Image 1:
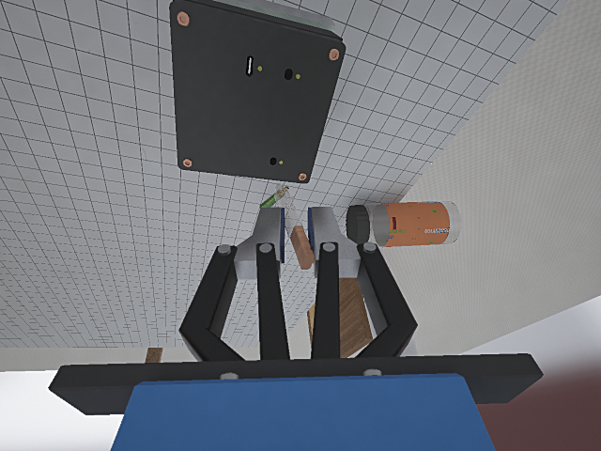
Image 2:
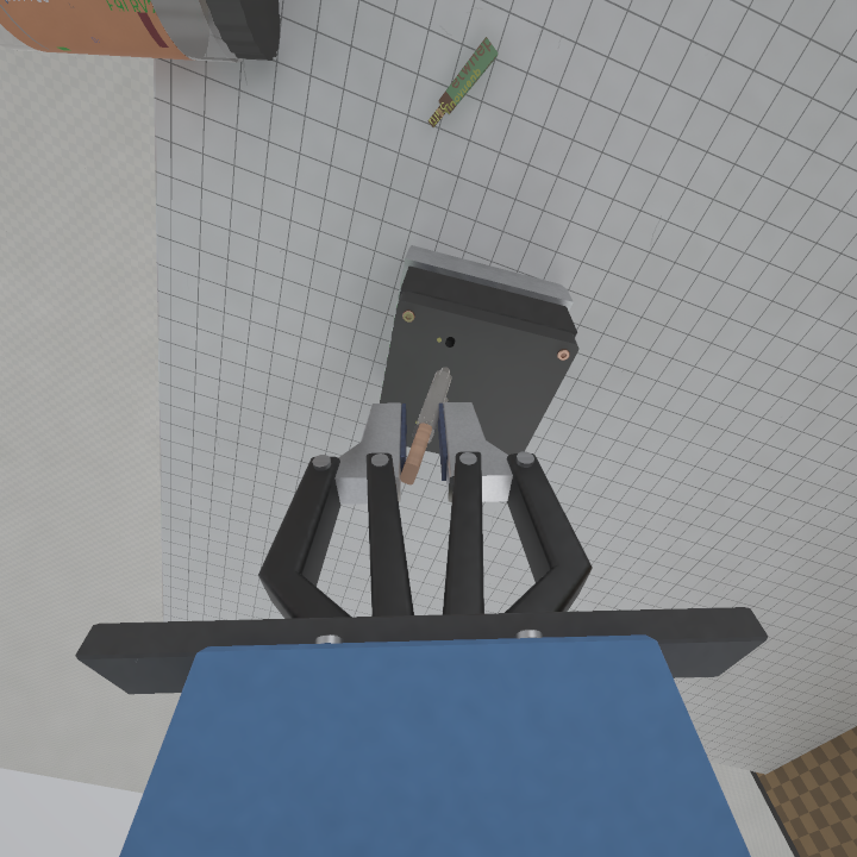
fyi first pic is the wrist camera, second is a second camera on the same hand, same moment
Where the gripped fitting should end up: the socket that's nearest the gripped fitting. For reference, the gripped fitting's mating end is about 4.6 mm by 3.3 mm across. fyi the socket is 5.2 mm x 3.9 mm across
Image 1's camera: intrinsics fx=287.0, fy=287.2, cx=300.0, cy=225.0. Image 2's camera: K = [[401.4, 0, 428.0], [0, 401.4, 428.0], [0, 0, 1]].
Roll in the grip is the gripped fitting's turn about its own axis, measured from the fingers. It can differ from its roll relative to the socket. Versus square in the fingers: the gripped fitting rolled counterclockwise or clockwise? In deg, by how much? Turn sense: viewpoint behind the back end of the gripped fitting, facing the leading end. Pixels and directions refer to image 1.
Hard to tell from this view: somewhere between 24° clockwise and 6° counterclockwise. I'd look again from closer, or from another side.
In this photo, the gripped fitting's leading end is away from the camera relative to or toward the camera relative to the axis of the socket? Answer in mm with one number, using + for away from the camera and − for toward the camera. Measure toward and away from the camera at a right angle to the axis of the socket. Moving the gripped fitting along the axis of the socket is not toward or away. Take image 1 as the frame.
1.3
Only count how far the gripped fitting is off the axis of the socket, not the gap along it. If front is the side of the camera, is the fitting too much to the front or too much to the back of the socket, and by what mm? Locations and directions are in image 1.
Too much to the back, 1.3 mm.
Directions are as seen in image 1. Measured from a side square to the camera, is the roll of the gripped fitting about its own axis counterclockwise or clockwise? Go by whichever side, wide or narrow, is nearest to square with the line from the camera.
clockwise
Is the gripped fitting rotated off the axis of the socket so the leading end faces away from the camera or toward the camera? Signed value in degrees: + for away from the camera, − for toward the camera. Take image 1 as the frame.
-1
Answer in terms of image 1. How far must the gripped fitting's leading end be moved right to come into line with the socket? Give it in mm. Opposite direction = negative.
-0.7
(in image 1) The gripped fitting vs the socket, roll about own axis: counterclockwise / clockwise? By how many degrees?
Hard to tell from this view: somewhere between 20° clockwise and 9° counterclockwise. I'd look again from closer, or from another side.
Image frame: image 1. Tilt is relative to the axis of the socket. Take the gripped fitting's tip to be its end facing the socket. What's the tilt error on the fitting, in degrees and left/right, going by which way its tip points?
7° left
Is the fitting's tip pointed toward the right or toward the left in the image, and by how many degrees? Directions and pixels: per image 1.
Toward the left, 7°
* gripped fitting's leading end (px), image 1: [278, 186]
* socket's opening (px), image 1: [273, 161]
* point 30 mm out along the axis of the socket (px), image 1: [277, 189]
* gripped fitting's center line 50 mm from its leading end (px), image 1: [304, 253]
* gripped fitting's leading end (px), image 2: [445, 371]
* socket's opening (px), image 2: [450, 342]
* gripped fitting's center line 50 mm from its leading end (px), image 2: [413, 462]
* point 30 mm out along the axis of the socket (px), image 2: [446, 381]
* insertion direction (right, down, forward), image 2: [0.09, -0.64, 0.76]
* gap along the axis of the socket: 25.1 mm
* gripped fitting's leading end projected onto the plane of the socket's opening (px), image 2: [448, 339]
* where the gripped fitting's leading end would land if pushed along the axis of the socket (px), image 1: [274, 163]
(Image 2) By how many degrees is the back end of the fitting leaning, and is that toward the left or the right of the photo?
7°, toward the left.
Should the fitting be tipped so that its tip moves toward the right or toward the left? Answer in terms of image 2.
Its tip should move toward the left.
